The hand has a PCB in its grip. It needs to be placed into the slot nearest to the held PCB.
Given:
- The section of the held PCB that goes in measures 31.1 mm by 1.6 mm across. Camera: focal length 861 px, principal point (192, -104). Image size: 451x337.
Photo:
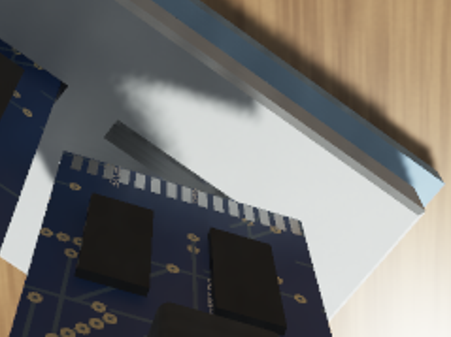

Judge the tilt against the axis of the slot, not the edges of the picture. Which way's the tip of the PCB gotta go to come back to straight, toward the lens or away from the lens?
Toward
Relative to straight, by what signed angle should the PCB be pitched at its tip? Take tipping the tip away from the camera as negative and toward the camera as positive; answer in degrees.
+2°
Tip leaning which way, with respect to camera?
Away from the camera.
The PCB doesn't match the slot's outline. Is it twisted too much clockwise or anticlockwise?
anticlockwise
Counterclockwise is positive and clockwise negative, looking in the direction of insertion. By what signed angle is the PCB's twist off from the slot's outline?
+19°
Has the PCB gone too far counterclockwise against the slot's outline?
Yes
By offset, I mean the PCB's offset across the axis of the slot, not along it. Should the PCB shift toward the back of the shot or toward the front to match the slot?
Toward the back
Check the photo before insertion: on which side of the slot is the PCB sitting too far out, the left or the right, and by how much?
The left, 3.4 mm
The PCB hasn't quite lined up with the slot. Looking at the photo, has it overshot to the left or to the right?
It has overshot to the left.
